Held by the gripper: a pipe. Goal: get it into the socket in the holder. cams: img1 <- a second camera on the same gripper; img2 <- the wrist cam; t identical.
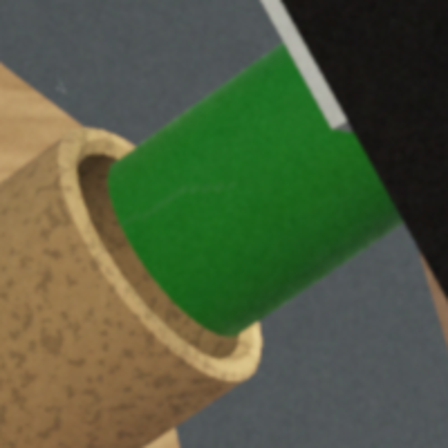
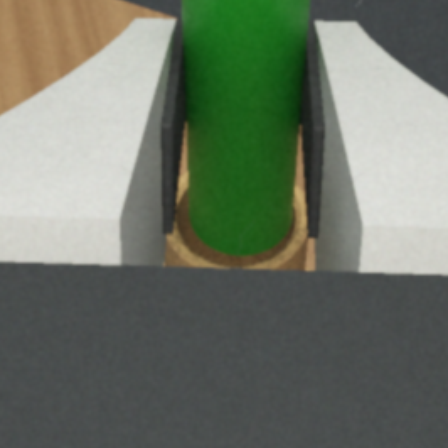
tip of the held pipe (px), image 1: (179, 247)
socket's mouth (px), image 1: (168, 249)
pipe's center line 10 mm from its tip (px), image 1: (298, 164)
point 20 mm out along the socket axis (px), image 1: (405, 82)
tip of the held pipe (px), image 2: (240, 212)
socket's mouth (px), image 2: (235, 212)
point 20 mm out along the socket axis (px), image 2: (236, 119)
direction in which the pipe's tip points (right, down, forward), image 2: [0.04, 0.63, 0.78]
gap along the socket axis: 0.11 cm
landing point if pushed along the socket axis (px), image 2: (240, 217)
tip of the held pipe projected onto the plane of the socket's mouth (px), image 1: (167, 256)
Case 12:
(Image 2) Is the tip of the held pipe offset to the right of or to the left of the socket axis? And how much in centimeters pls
right, 0.07 cm
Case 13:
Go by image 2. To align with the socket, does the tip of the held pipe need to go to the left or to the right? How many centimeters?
left, 0.07 cm
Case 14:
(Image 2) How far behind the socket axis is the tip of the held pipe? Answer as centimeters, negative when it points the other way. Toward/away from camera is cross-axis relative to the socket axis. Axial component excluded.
-0.08
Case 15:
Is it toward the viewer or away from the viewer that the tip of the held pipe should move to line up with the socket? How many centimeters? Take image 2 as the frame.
away, 0.08 cm
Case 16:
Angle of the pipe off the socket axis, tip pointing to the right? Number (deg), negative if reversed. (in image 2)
0
